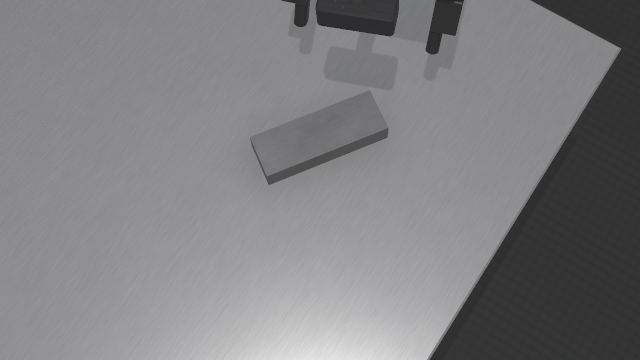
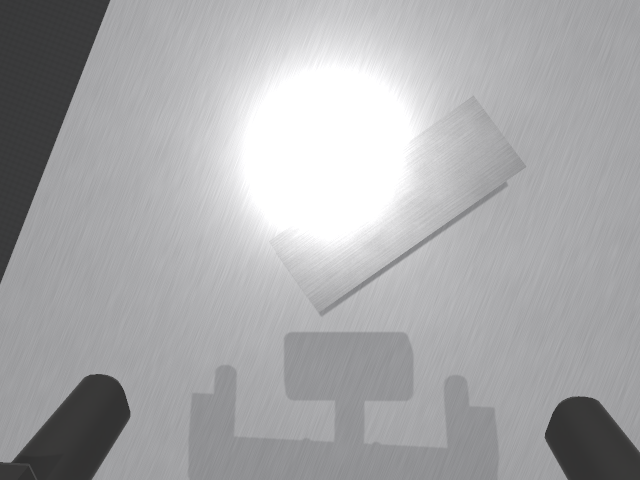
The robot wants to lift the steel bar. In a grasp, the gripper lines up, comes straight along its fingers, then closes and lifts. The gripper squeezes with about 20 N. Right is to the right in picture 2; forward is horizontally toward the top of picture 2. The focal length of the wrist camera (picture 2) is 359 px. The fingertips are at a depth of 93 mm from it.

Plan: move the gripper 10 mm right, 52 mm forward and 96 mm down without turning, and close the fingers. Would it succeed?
No
